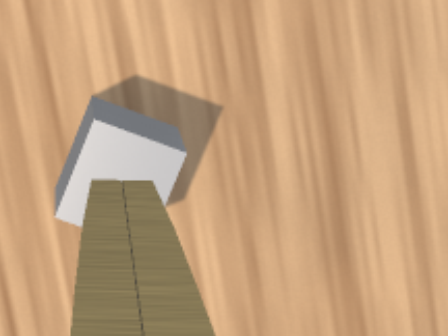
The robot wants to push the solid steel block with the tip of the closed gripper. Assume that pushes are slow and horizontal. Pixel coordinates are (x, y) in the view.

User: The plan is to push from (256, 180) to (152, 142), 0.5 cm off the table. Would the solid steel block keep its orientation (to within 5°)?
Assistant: No
